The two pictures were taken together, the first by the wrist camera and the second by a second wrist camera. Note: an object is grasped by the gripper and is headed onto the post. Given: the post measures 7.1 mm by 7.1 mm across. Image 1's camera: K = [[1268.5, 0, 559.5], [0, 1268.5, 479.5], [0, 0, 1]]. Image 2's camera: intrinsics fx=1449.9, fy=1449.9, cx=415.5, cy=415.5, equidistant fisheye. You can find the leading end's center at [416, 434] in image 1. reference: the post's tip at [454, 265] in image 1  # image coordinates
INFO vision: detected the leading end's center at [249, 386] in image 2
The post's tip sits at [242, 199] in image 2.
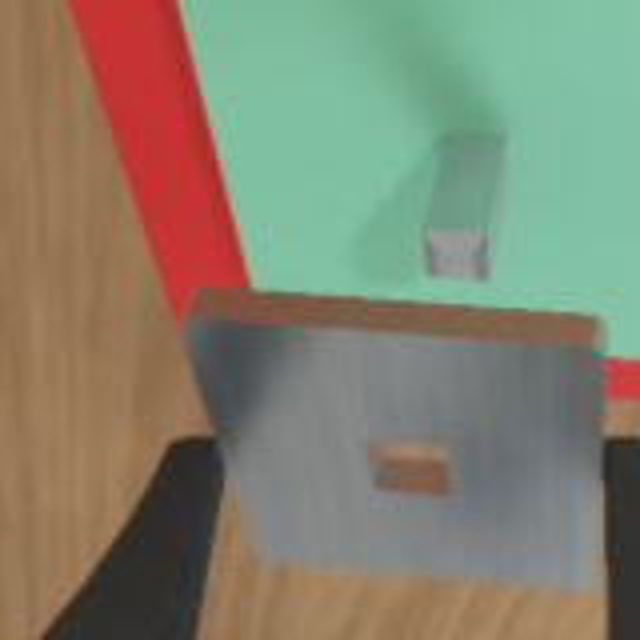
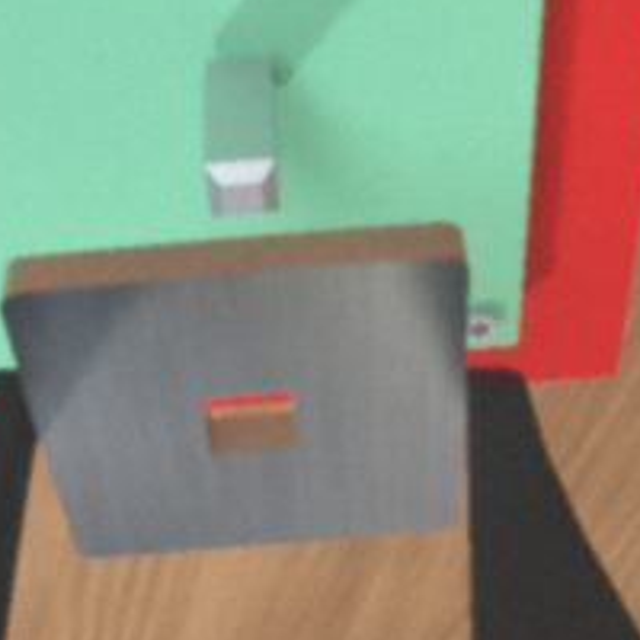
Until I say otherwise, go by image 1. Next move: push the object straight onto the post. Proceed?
Yes. It's lined up and straight, so slide it straight on.
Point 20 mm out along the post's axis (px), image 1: [423, 401]
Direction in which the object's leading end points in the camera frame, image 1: [0.10, -0.78, 0.61]
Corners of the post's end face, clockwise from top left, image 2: [220, 185], [261, 182], [264, 212], [224, 215]
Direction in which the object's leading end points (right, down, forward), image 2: [-0.10, -0.77, 0.62]
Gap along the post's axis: 24 mm
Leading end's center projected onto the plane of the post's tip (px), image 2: [242, 199]
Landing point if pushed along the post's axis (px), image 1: [454, 265]
